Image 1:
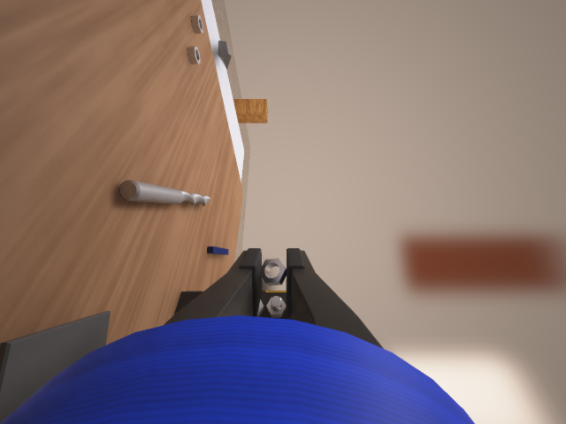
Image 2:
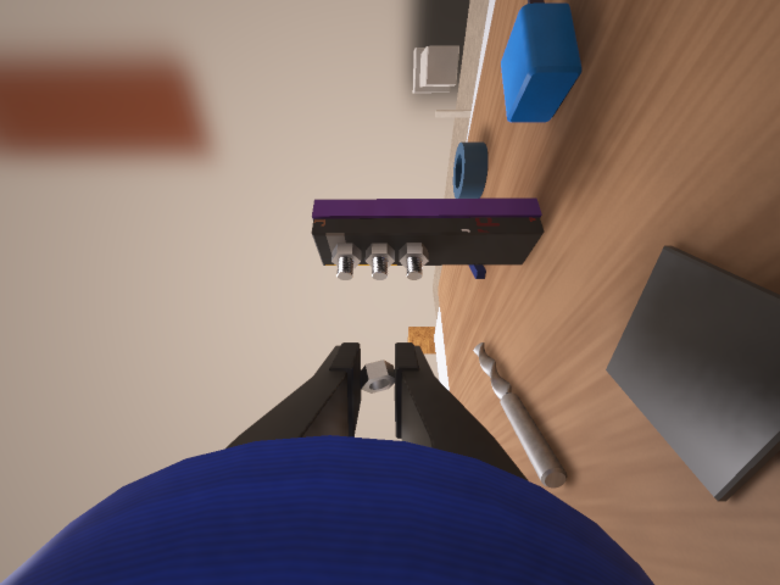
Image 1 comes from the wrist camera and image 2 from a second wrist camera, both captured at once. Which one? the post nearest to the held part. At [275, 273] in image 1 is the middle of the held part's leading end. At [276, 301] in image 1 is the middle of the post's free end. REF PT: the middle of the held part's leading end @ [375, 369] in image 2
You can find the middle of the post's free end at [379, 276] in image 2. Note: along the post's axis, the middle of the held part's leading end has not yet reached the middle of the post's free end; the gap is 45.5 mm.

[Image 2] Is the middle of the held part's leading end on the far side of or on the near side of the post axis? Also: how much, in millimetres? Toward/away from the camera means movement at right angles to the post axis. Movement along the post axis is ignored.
near side, 2.2 mm
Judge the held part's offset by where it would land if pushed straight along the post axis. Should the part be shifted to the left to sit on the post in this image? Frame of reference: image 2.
No
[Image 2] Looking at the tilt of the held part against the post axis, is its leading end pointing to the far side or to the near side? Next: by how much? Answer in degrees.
far side, 13°
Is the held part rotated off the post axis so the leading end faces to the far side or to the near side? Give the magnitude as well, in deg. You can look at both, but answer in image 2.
far side, 13°
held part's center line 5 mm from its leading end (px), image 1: [272, 271]
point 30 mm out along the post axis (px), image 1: [274, 282]
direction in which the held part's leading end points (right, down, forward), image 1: [0.26, 0.49, 0.83]
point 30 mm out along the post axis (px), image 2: [378, 335]
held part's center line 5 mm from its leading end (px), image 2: [378, 380]
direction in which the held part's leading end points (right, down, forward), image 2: [-0.26, -0.72, 0.64]
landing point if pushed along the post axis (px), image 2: [377, 273]
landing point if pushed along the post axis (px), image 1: [277, 304]
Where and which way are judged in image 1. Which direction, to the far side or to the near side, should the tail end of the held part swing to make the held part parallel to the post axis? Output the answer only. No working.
far side
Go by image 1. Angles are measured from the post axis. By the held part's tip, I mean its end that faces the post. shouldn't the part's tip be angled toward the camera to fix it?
yes
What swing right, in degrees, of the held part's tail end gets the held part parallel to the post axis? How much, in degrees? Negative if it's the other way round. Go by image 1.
16
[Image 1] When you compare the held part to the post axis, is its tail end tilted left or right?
left
